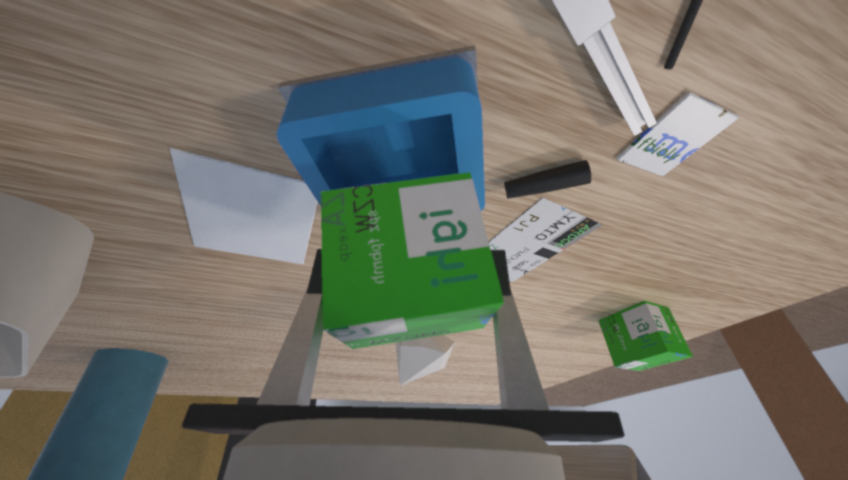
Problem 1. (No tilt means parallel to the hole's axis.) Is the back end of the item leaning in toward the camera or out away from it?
away
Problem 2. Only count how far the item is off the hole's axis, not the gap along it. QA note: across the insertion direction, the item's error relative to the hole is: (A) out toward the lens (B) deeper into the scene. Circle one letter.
B
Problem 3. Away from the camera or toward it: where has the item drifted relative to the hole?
Away from it
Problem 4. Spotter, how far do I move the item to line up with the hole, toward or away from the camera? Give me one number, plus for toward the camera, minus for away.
+8.3 mm
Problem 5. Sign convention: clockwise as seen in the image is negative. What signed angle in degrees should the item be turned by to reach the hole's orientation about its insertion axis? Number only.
8.4
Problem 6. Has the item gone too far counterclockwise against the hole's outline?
No
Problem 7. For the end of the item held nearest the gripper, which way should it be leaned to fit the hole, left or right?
left
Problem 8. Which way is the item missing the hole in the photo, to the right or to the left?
It's missing it to the right.
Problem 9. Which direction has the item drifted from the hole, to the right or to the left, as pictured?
It has drifted to the right.
